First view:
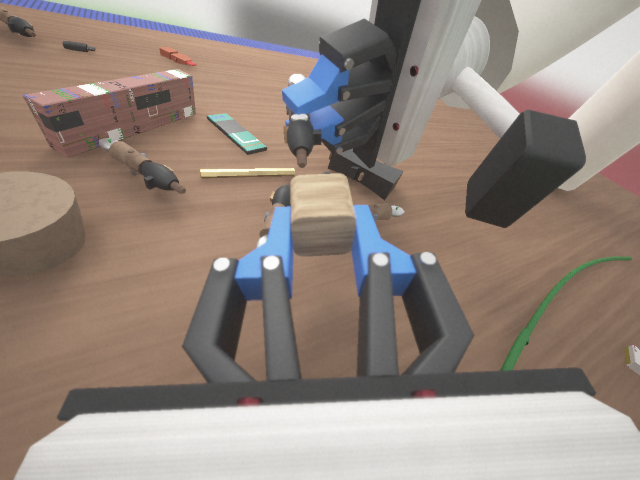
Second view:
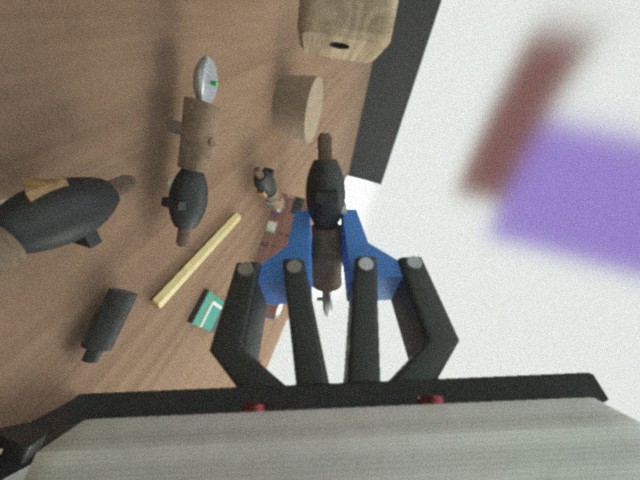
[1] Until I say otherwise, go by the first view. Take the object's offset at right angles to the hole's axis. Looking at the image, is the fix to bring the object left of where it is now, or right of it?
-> The fix is to bring it right.
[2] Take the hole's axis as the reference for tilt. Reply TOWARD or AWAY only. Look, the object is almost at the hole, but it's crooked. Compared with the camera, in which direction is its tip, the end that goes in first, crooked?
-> AWAY
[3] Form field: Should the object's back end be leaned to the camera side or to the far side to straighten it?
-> The back end should be leaned 9° to the far side.
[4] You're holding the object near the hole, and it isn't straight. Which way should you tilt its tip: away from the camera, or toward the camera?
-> toward
